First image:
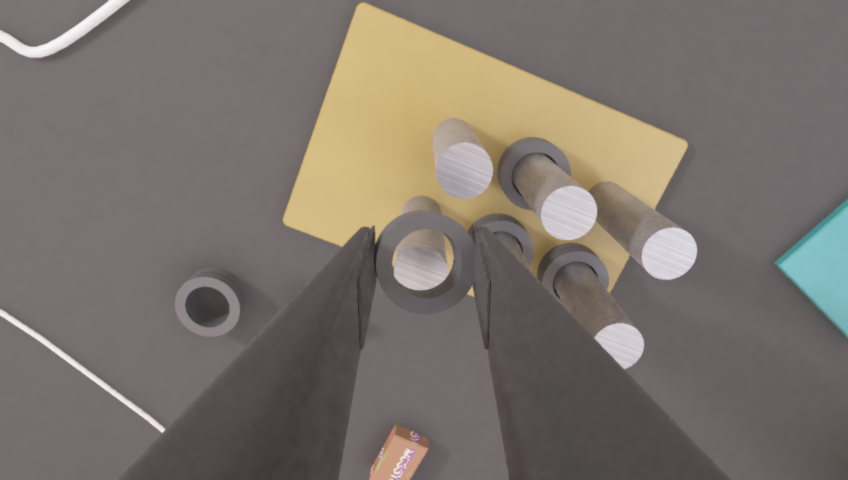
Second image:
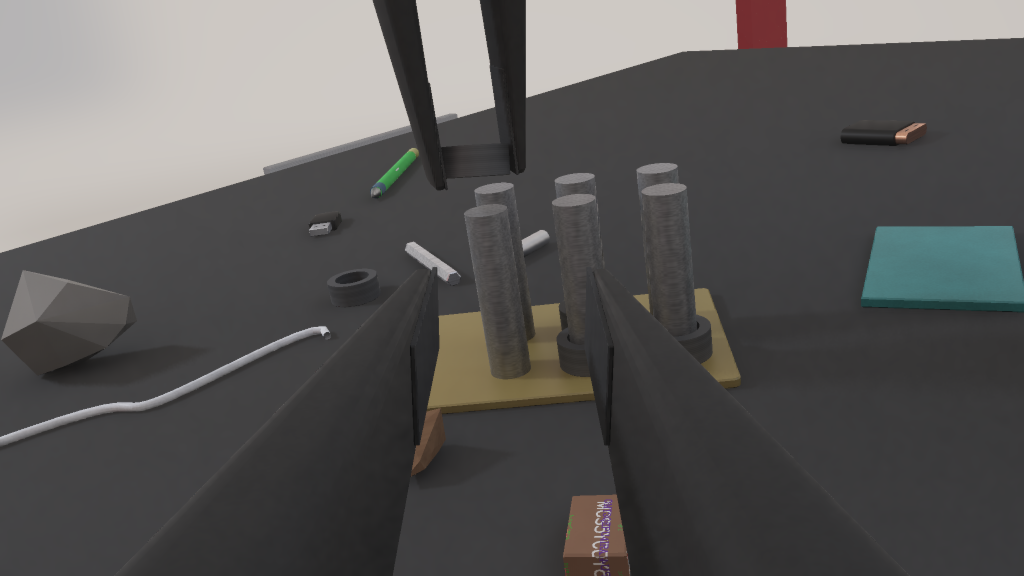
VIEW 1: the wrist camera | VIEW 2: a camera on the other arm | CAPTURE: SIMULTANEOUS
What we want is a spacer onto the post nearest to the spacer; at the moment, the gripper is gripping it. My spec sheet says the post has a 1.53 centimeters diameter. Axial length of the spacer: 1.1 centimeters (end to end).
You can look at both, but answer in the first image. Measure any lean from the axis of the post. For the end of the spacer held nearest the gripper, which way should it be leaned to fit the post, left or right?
left
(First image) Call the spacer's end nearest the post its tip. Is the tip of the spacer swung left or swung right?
It's swung left.
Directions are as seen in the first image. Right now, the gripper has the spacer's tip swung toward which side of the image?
Left
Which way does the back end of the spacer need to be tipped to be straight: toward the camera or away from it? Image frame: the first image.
The back end needs to be tipped away from the camera.
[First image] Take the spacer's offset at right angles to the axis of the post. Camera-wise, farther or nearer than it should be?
Nearer
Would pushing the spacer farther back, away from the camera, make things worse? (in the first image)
No
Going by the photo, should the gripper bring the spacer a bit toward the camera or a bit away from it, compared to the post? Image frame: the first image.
A bit away from the camera, 8 mm.
